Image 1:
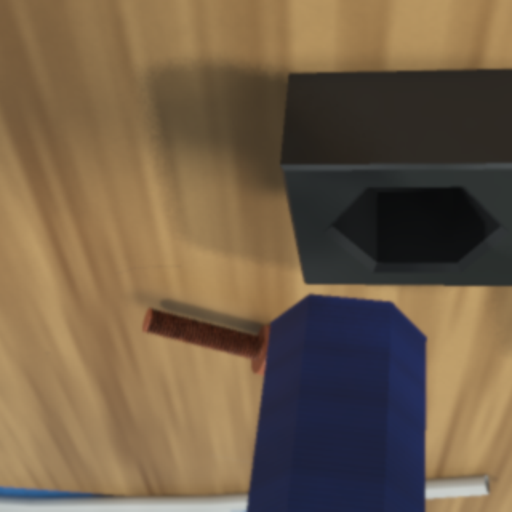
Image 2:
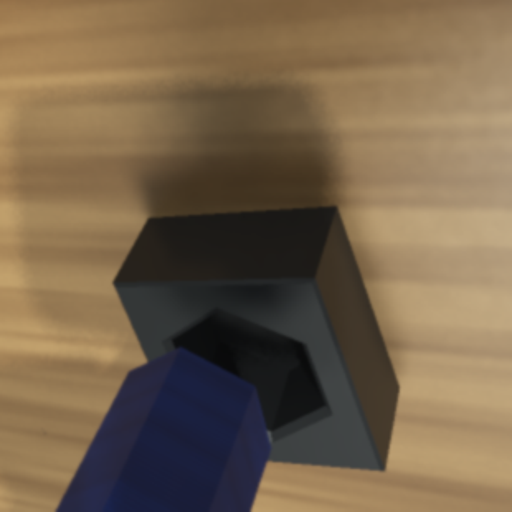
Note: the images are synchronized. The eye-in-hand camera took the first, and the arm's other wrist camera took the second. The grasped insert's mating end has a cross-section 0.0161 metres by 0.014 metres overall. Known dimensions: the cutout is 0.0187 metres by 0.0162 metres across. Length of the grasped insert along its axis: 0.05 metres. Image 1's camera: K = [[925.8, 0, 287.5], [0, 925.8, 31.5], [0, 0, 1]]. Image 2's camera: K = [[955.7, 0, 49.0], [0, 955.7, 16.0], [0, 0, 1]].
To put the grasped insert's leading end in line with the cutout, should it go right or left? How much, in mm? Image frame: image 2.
3.4 mm right

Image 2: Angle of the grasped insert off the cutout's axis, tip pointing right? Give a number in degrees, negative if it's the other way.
1

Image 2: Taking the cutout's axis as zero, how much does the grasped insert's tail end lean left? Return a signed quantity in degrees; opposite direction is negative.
1

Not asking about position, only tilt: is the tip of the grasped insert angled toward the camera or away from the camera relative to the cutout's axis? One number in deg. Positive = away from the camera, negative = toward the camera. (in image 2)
2

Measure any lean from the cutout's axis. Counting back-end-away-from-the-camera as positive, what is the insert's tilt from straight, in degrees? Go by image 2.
-2 degrees

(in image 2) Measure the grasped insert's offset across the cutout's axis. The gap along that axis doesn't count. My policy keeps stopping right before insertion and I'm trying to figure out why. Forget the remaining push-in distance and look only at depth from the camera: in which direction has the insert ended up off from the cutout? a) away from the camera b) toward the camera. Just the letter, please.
b

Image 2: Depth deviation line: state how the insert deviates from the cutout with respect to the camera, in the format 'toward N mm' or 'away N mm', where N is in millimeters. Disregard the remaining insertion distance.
toward 6.3 mm

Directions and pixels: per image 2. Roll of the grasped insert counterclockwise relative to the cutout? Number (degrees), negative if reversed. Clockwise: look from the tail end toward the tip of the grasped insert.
-6

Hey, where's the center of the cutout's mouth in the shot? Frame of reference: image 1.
[415, 232]

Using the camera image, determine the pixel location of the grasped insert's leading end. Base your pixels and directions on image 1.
[348, 329]

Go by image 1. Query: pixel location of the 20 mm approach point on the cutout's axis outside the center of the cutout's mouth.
[420, 413]

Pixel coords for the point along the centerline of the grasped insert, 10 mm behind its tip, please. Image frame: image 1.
[341, 427]

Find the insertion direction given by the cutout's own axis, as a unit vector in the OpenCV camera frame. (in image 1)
[0.07, -0.72, 0.69]

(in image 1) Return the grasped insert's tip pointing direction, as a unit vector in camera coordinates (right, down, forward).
[0.11, -0.73, 0.68]

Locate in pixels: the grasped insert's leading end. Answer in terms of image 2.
[198, 408]

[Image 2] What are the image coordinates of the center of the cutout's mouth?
[244, 377]

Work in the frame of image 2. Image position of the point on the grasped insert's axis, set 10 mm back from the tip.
[165, 486]

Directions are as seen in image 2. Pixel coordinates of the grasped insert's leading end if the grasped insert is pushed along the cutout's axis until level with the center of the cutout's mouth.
[229, 329]

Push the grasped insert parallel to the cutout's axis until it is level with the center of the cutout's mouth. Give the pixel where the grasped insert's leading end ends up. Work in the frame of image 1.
[351, 229]
